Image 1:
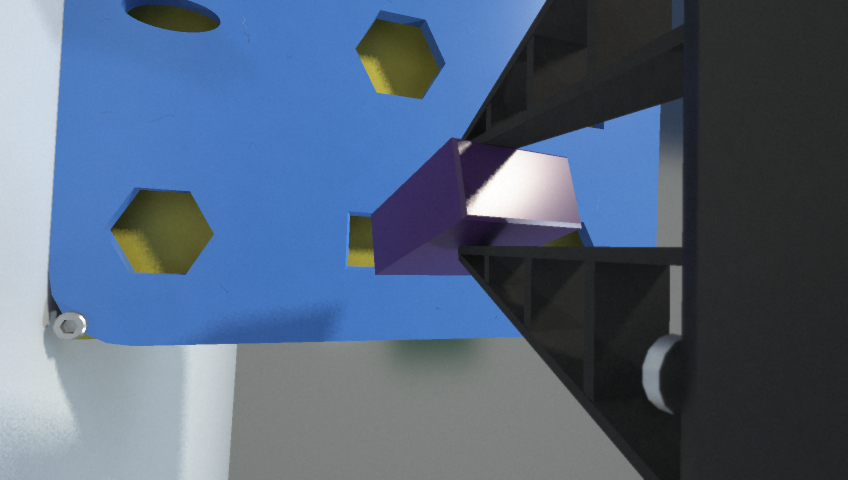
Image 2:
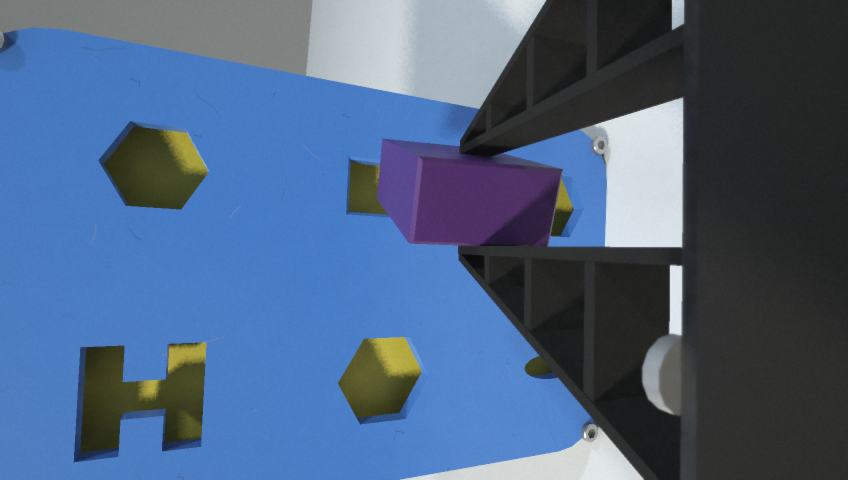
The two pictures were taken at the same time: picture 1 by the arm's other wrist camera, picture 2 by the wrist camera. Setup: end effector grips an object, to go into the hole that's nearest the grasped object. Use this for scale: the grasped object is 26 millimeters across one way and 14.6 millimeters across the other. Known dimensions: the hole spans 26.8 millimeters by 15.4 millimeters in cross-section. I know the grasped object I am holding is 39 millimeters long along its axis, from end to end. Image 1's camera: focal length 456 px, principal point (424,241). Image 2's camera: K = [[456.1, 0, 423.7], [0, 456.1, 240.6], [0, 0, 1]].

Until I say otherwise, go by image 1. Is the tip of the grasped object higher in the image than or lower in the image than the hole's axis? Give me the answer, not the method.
Lower

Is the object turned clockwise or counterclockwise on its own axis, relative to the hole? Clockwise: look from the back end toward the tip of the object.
Counterclockwise

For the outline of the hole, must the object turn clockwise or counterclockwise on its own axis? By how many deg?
Clockwise, 2°

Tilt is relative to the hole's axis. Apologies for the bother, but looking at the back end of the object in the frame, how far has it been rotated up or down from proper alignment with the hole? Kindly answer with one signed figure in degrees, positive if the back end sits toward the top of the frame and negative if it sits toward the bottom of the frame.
+17°

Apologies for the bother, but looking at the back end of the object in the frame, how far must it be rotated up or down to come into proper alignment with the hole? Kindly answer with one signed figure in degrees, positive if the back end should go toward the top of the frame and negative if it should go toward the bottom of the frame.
-17°

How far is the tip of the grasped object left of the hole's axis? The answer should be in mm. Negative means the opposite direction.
0
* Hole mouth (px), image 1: (393,242)
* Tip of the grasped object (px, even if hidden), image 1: (421,247)
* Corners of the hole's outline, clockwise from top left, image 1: (350,214), (436,219), (434,269), (348,266)
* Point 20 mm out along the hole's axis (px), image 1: (413,242)
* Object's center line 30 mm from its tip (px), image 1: (491,202)
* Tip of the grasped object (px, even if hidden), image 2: (430,173)
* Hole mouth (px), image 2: (393,189)
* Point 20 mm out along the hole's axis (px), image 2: (419,181)
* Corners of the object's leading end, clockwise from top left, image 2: (384,141), (480,150), (473,202), (379,196)
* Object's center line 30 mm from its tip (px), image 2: (470,196)
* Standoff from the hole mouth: 27 mm
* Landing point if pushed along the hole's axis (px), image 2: (393,185)
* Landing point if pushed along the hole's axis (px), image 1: (393,246)
